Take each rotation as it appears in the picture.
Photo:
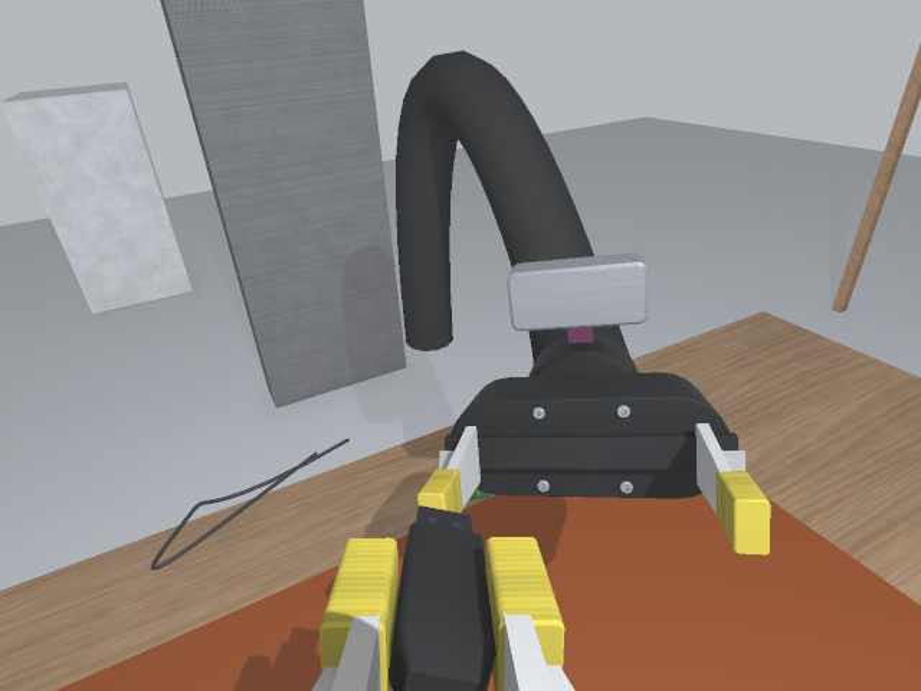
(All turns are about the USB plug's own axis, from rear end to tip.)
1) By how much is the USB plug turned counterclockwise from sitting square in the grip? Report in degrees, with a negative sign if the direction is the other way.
-12
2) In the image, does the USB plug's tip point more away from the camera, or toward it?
away
